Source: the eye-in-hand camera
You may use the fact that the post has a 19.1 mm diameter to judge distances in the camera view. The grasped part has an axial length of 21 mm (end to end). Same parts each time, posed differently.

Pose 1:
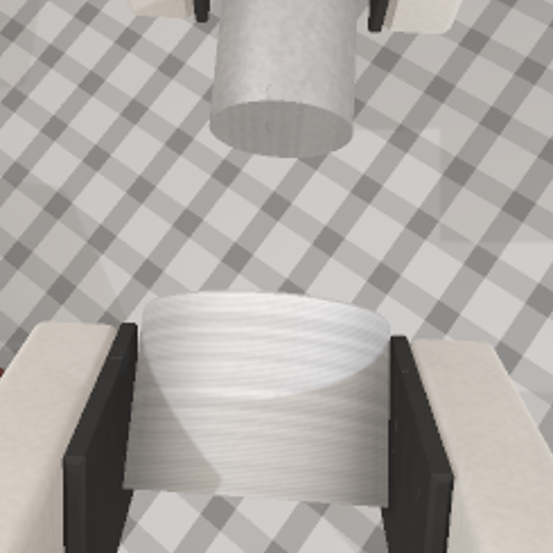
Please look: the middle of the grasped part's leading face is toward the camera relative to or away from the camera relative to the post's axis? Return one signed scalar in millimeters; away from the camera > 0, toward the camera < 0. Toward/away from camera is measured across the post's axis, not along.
0.0
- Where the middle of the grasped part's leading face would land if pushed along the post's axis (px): [278, 131]

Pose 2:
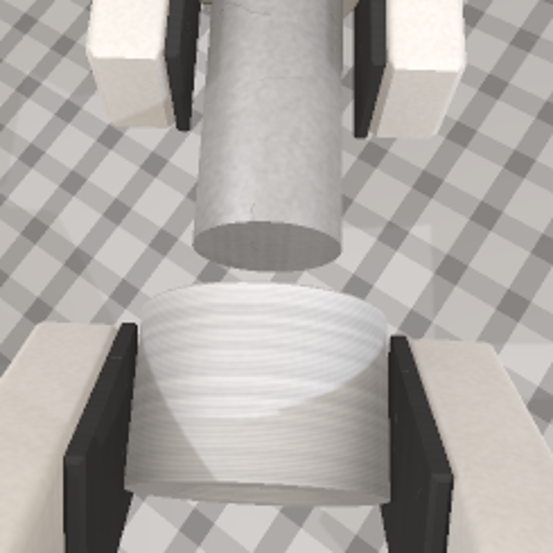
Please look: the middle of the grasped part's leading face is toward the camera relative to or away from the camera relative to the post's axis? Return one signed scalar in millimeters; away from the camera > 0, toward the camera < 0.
0.0
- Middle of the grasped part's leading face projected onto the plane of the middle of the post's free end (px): [266, 248]

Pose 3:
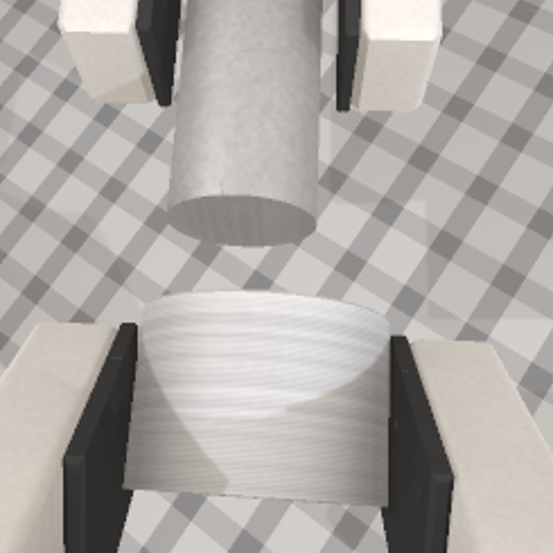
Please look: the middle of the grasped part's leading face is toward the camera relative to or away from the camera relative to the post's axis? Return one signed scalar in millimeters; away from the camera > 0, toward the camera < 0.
1.1
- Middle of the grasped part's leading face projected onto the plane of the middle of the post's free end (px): [270, 227]

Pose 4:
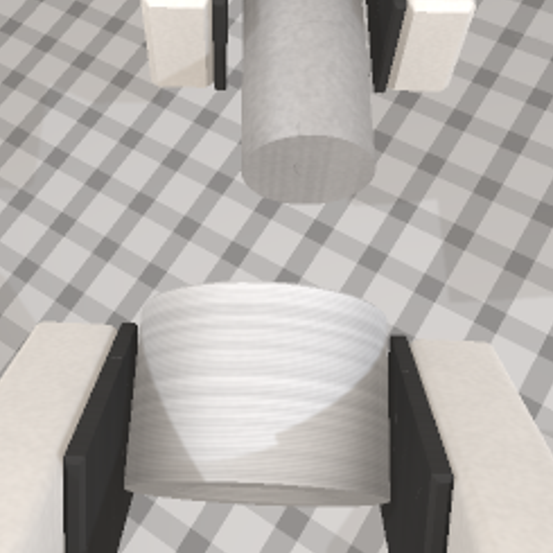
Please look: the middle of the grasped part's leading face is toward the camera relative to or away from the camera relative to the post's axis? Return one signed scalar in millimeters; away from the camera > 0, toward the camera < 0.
-4.9
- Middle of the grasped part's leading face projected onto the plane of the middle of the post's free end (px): [263, 154]

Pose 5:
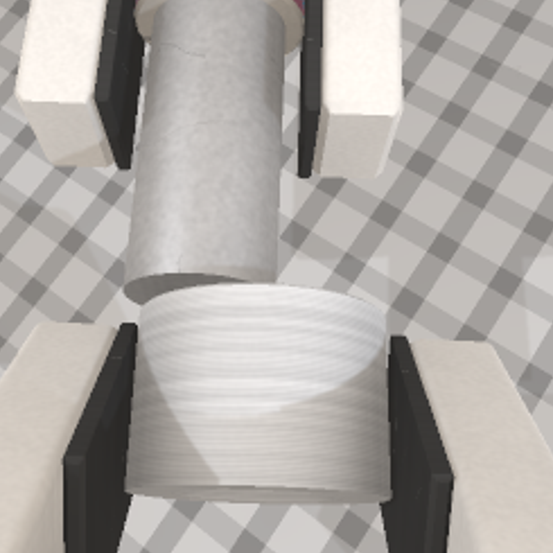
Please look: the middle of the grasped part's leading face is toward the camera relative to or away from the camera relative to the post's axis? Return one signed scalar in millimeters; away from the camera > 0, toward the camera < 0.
-0.7
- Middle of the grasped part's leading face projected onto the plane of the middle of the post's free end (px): [263, 298]

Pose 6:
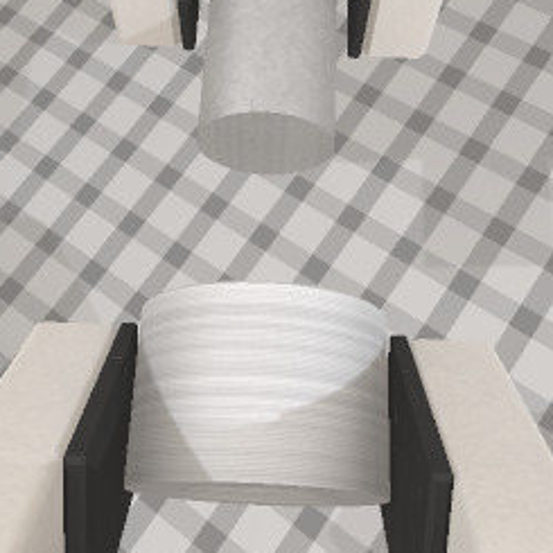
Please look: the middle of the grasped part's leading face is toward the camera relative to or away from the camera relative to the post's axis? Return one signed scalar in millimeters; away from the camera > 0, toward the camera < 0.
-2.6
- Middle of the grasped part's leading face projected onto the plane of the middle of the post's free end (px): [273, 137]

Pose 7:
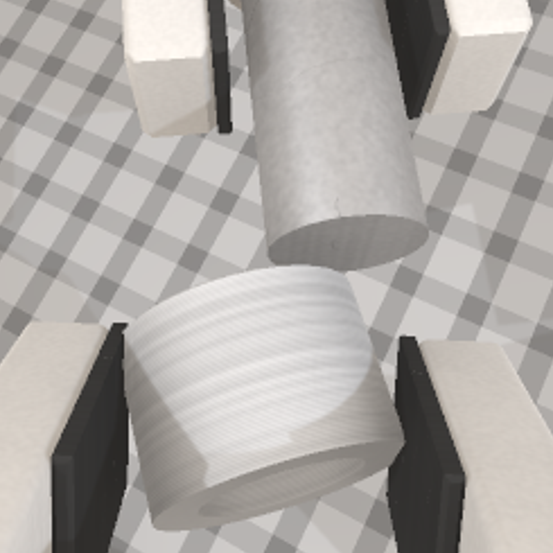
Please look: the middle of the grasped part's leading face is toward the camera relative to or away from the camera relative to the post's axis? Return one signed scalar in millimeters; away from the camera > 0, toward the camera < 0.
8.3
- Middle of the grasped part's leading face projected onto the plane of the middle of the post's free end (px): [231, 281]

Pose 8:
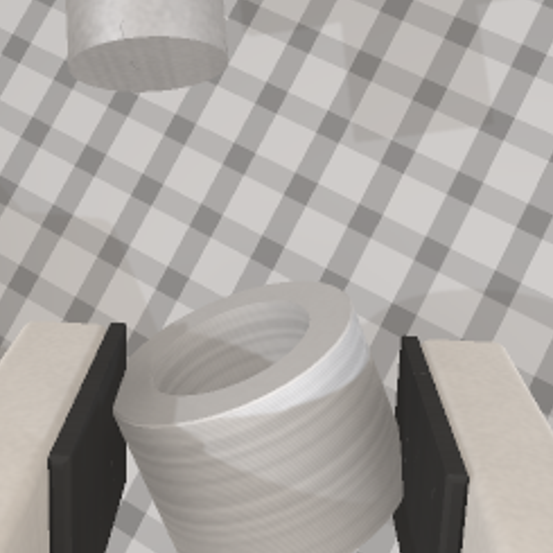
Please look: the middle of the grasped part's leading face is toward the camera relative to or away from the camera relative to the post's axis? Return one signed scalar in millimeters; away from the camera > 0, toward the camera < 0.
2.8
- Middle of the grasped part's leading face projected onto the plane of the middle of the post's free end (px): [208, 70]
